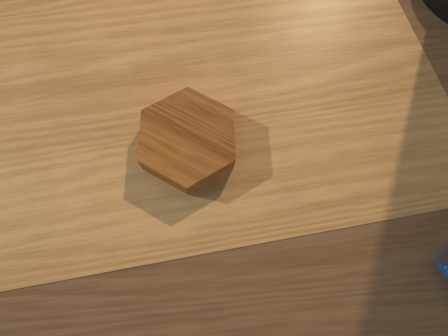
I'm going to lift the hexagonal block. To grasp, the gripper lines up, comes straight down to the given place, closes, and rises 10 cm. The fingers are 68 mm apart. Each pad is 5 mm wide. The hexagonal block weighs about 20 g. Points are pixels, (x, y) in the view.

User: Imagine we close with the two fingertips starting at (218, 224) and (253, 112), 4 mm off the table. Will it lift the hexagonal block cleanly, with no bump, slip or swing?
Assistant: No.
